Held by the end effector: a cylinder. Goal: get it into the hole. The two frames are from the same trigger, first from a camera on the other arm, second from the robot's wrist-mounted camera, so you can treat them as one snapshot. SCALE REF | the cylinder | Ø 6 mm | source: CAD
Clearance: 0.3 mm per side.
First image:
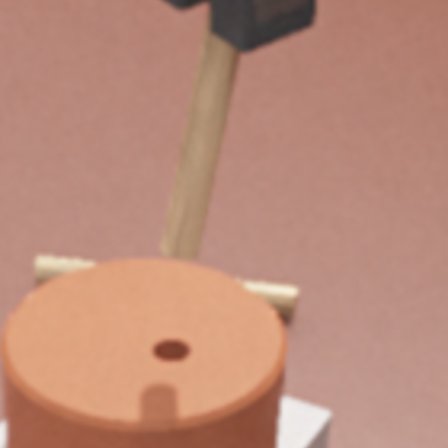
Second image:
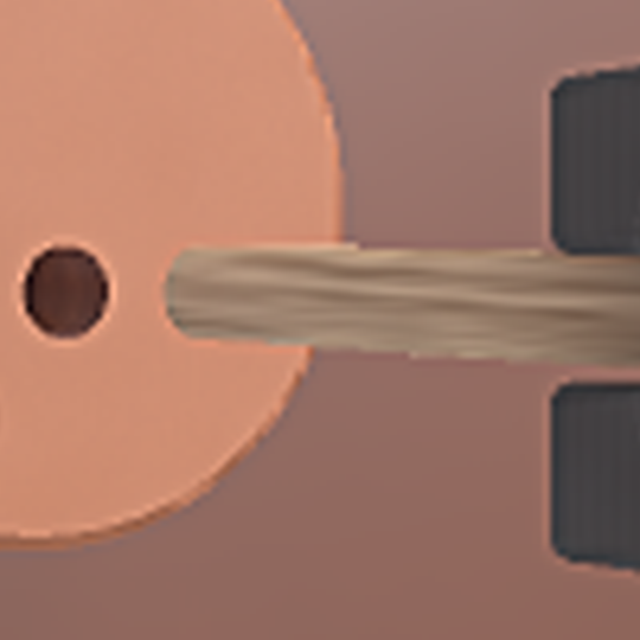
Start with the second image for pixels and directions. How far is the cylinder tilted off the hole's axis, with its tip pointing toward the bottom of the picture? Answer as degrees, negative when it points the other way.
-1
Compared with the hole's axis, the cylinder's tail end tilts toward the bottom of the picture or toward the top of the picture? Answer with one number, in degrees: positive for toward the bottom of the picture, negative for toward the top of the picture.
1
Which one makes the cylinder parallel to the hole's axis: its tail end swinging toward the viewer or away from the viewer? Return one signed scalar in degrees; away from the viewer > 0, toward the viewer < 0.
-10
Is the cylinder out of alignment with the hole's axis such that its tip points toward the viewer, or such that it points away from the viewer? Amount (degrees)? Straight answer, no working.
Toward, 10°
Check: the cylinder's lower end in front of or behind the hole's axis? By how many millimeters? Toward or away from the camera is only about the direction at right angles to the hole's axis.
Behind, 1 mm
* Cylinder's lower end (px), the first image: (180, 251)
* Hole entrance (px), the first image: (171, 350)
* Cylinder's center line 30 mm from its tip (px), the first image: (218, 59)
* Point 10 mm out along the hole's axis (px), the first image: (173, 297)
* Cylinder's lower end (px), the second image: (201, 292)
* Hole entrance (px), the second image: (65, 292)
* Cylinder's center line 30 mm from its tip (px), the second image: (552, 307)
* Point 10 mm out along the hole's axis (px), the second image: (131, 292)
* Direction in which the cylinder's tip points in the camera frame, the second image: [-0.45, -0.04, 0.89]
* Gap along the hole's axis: 18 mm
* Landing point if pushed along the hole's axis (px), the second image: (77, 292)
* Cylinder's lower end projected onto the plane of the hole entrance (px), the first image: (176, 348)
